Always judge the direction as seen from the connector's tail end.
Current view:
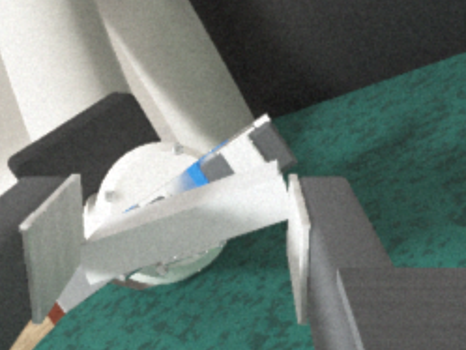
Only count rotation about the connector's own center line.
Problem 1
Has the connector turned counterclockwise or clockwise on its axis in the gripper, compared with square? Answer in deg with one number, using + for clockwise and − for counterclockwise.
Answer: -20
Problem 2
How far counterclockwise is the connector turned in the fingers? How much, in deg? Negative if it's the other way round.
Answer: 20
